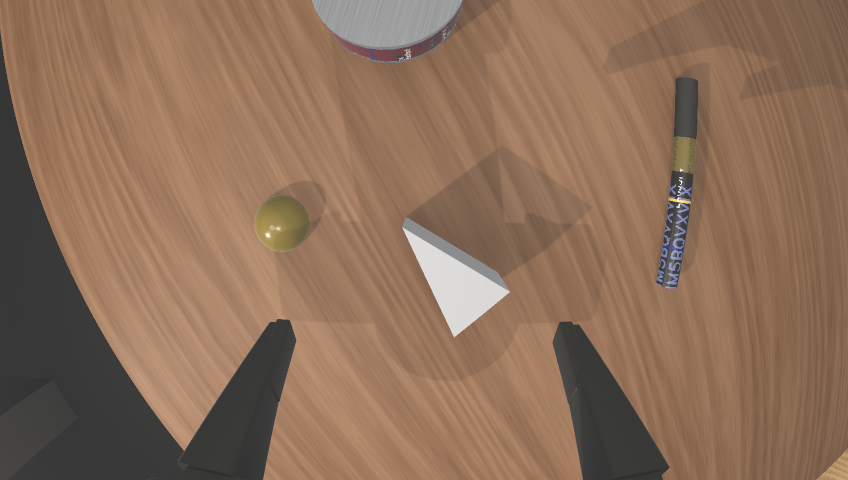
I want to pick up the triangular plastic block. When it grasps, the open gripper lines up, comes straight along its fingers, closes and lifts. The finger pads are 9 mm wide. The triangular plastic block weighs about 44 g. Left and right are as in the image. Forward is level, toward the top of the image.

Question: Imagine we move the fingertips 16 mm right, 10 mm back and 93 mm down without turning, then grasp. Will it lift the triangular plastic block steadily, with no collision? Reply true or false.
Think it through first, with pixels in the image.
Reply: Open fingertips: (371, 282) and (532, 283)
Their height above the table: 17 mm
Way in: clear.
The fingers overlap it by 27 mm from their tips.
Width at the pads: 41 mm
Once gripped, the pads press on it about 10° from head-on.
Weight: about 44 g
Center of mass: (453, 276)
The pads can hold that.
Answer: true
